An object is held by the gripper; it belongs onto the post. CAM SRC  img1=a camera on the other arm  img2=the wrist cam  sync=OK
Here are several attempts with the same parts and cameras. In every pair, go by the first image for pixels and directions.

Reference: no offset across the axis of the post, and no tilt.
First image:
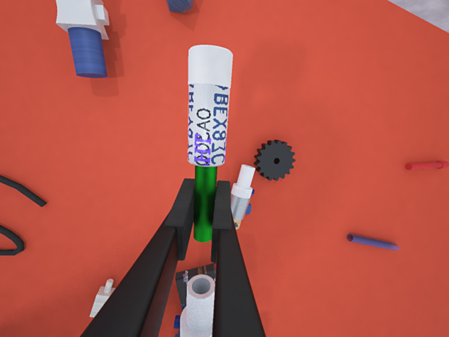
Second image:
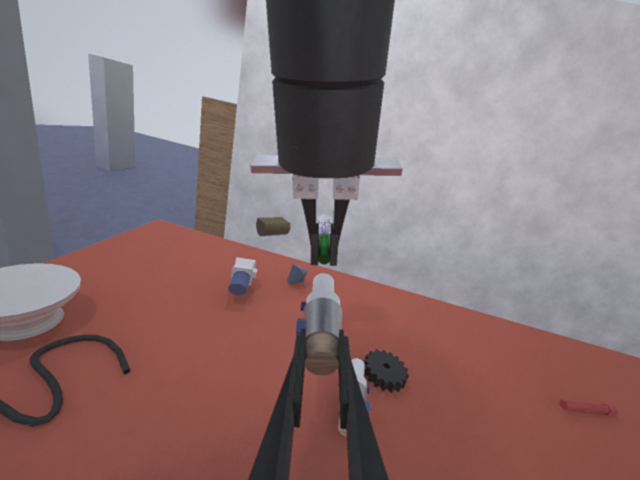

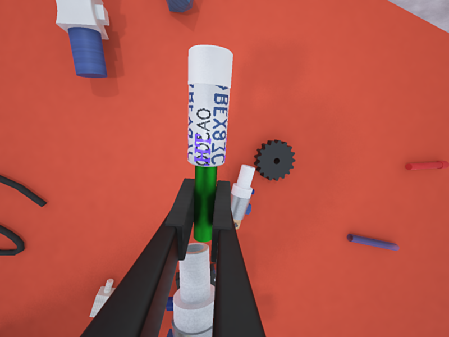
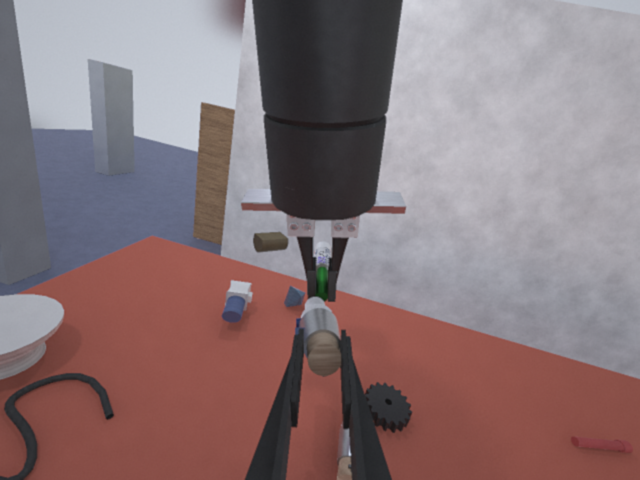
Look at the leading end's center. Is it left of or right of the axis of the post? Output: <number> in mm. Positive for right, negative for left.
-4.2
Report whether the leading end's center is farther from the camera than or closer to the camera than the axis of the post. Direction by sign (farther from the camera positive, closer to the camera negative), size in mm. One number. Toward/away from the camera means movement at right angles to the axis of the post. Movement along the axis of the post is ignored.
+2.2
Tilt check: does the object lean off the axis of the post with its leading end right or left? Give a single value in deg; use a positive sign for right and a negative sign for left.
-4
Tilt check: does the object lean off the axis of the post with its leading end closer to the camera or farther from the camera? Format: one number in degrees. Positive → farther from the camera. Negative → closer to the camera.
+19
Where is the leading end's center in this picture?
(194, 247)
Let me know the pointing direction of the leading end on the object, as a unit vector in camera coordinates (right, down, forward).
[-0.04, -1.00, 0.02]
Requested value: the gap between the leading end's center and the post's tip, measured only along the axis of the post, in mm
8.3 mm

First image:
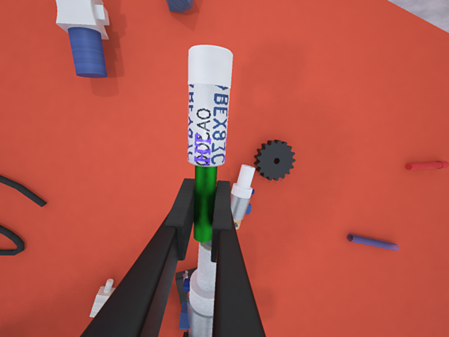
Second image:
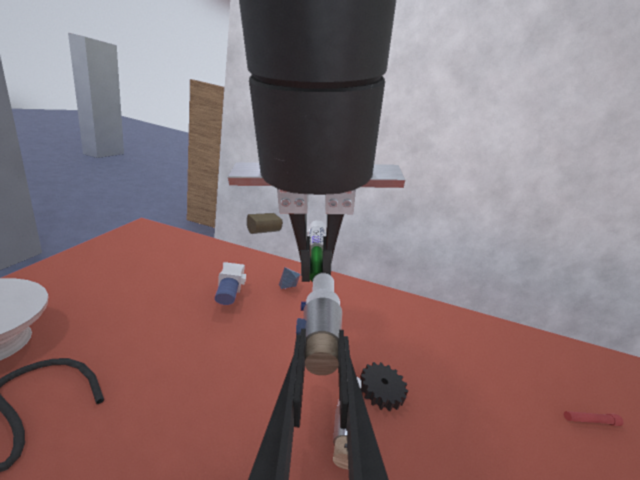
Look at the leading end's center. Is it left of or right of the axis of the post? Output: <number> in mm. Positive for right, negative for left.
+5.4
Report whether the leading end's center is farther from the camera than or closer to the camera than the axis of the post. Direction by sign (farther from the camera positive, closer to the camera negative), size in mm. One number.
+0.7
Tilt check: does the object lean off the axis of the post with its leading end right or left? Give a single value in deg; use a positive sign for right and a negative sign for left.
+1
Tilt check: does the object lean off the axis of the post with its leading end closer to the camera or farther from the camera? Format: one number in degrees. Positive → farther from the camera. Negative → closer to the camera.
+3
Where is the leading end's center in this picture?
(214, 241)
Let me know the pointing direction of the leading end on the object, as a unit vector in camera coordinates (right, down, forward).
[0.08, -0.97, -0.24]
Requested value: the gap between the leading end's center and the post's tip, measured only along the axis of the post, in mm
3.2 mm

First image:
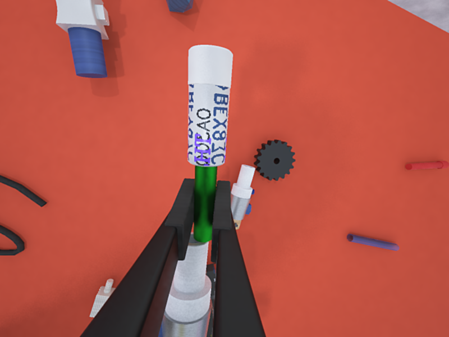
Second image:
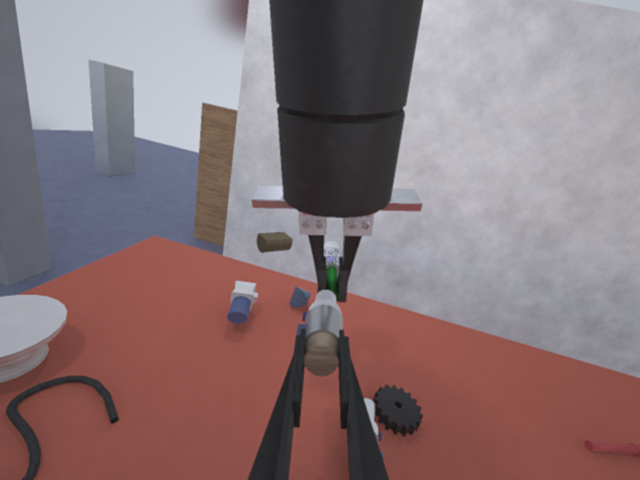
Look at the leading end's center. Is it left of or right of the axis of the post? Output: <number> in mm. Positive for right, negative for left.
-4.6
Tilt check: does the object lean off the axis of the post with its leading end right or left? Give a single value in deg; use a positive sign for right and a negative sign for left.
+3
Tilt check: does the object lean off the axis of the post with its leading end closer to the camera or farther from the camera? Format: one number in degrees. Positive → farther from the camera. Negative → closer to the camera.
+12
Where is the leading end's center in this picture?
(193, 238)
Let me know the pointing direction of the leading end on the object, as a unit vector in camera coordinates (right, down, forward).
[0.10, -0.99, -0.07]
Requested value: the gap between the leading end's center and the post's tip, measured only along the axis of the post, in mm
1.7 mm

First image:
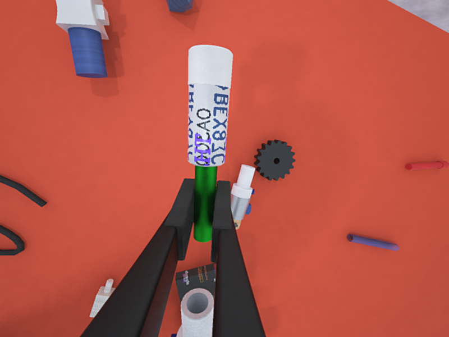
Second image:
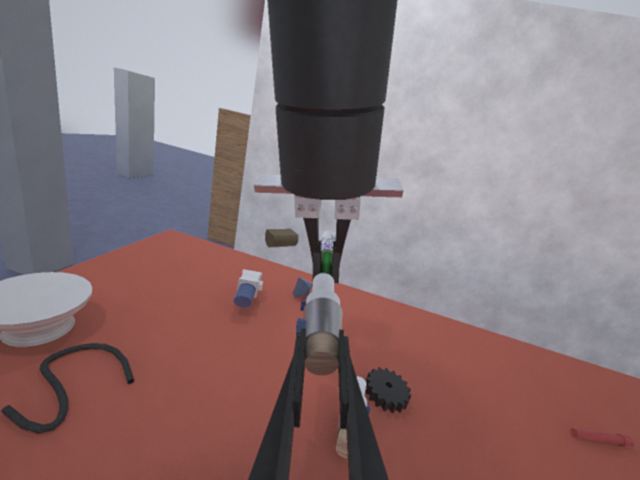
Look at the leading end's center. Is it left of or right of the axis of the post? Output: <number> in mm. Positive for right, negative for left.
-1.5
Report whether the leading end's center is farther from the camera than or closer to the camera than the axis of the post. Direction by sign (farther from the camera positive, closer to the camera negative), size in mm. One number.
-12.5
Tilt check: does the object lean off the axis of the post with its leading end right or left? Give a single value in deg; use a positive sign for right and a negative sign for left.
-3
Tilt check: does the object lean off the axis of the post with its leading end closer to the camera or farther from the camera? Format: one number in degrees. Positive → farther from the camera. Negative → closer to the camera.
-1
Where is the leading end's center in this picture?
(197, 302)
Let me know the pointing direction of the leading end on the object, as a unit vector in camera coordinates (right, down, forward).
[0.02, -0.95, -0.32]
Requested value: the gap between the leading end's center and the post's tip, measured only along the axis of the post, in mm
25.2 mm

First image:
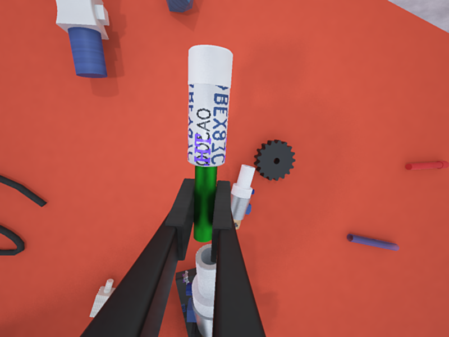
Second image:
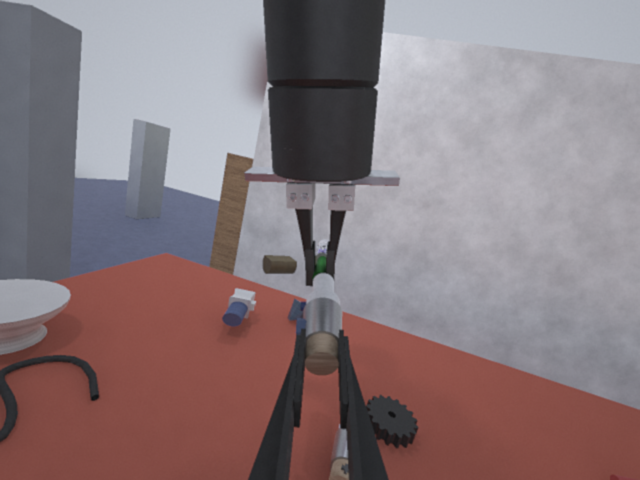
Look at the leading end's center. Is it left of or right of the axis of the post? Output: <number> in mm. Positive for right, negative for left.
+3.9
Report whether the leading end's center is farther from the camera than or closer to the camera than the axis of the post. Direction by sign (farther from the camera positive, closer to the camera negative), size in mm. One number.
-2.0
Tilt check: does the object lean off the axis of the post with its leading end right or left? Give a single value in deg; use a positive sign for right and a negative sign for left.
-4
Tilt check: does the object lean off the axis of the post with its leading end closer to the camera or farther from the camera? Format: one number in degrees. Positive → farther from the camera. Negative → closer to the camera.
-10
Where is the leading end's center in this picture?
(210, 255)
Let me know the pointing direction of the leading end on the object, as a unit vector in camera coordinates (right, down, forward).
[0.00, -0.89, -0.46]
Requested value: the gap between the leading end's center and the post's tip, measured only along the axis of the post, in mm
9.4 mm
